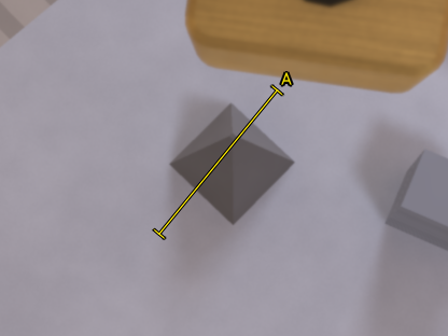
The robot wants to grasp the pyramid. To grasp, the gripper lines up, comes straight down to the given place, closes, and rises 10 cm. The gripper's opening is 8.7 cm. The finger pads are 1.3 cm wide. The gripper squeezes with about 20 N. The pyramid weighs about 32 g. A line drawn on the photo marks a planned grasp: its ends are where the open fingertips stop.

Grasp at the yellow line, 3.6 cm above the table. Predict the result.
It's held firmly, and lifts cleanly.
